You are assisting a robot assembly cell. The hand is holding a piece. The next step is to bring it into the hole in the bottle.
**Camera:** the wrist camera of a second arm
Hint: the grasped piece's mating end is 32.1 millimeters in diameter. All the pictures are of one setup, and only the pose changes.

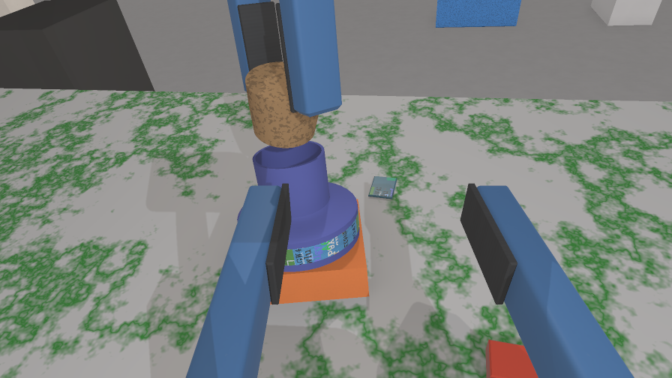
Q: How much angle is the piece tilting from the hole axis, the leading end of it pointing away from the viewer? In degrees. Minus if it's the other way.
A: 19
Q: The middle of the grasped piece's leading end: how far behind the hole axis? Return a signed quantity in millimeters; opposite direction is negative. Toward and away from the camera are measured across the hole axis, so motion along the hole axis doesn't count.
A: 0
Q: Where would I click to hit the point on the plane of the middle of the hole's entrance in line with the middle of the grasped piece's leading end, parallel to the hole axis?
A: (288, 153)
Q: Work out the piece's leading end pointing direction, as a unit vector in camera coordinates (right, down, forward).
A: [-0.10, 0.70, 0.70]

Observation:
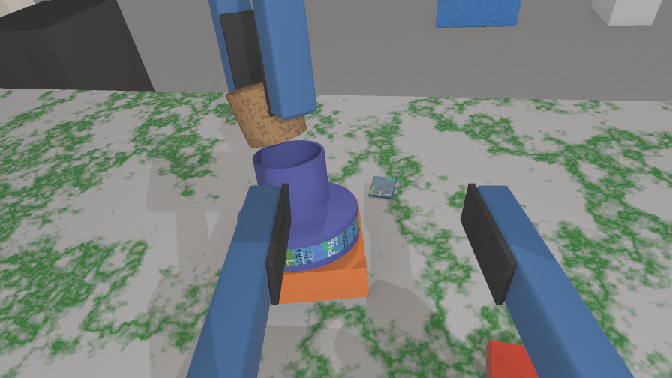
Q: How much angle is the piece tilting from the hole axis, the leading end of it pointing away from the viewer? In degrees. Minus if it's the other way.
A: -7
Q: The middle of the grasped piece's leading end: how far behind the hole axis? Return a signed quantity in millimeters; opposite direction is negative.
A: 1
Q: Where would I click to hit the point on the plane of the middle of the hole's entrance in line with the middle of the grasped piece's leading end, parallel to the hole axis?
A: (281, 153)
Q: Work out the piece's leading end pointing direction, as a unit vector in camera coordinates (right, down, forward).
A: [0.25, 0.90, 0.37]
